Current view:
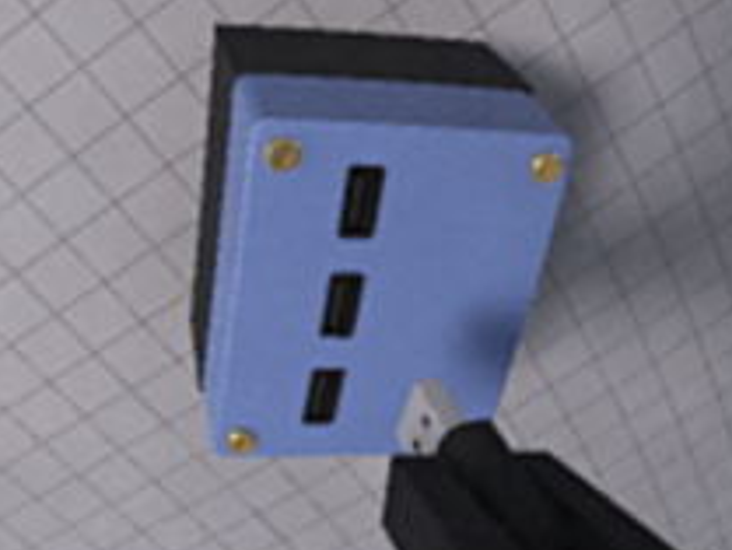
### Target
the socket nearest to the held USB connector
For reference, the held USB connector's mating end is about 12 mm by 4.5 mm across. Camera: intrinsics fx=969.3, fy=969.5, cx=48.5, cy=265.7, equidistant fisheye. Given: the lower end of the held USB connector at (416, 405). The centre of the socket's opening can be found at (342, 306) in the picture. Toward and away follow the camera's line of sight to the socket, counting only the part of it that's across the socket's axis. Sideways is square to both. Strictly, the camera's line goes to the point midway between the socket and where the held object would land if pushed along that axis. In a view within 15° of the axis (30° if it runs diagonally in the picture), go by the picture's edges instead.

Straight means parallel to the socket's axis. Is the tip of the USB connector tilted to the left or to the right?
The tip is tilted to the left.

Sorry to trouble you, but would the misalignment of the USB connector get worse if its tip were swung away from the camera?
No

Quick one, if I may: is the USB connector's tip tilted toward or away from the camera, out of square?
Toward

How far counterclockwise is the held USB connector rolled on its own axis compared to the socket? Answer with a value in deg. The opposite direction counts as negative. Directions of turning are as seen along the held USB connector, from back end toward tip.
-0.8

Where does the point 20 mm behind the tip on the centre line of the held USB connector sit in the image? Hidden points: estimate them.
(477, 499)

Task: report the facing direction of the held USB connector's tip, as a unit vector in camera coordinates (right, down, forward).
[-0.21, -0.60, 0.77]

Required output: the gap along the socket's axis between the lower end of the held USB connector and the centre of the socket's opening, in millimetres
28 mm

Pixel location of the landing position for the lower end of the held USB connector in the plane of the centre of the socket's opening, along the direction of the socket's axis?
(375, 304)

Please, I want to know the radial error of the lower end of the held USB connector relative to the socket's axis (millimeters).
6 mm
